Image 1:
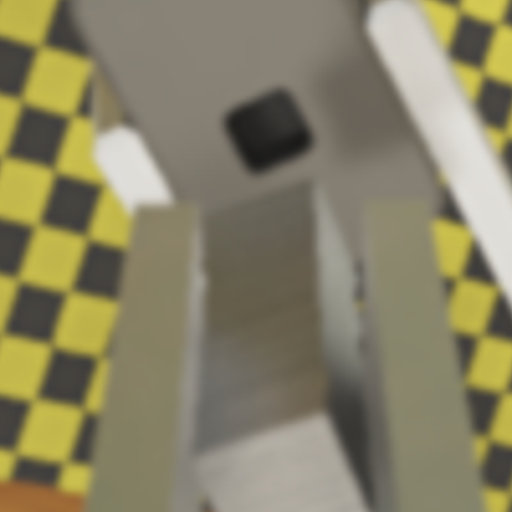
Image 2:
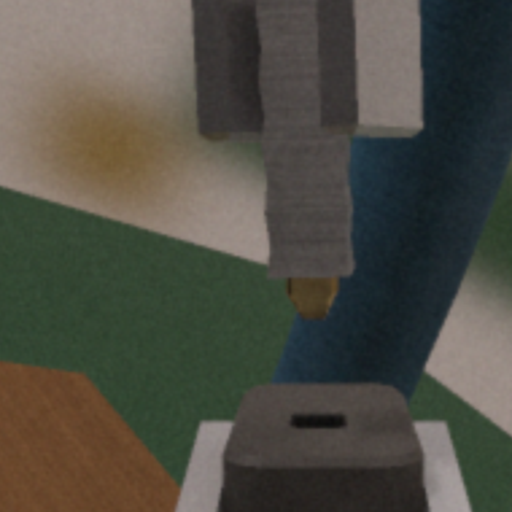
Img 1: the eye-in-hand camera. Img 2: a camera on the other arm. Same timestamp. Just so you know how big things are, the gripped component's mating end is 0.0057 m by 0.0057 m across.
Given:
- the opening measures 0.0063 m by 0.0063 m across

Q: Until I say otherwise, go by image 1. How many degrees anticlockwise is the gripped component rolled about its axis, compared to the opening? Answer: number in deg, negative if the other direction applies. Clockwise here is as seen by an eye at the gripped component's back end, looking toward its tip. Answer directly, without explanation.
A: -5
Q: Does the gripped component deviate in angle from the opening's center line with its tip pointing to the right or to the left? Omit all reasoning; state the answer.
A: Right
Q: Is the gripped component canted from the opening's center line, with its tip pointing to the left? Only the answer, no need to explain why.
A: No
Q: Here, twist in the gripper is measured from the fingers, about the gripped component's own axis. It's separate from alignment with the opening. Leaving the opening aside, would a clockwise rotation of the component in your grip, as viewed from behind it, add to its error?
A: No
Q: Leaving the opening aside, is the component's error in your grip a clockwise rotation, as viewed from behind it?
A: No
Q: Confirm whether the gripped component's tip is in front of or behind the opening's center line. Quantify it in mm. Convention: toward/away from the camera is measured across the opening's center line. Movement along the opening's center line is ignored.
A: Behind, 2.2 mm
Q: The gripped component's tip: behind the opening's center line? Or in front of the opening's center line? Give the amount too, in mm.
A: Behind, 2.2 mm
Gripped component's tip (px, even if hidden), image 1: (280, 217)
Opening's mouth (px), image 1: (268, 132)
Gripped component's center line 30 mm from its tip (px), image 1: (282, 415)
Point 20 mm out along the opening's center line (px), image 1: (276, 229)
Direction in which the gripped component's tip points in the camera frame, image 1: [0.01, -0.32, 0.95]
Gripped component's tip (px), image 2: (314, 318)
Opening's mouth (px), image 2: (318, 420)
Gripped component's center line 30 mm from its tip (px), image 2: (304, 63)
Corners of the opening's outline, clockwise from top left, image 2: (293, 413), (343, 413), (344, 427), (292, 427)
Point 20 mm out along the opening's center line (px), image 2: (318, 259)
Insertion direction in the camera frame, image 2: [0.00, 0.99, 0.10]
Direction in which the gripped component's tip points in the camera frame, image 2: [0.04, 0.99, 0.10]
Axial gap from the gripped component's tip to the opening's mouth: 13.1 mm
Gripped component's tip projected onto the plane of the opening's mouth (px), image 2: (314, 425)
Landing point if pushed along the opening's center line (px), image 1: (274, 154)
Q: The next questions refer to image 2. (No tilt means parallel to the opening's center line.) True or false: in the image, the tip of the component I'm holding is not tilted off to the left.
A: True
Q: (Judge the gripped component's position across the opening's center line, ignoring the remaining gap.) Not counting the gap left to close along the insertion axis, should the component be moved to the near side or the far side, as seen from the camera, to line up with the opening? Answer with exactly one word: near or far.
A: far
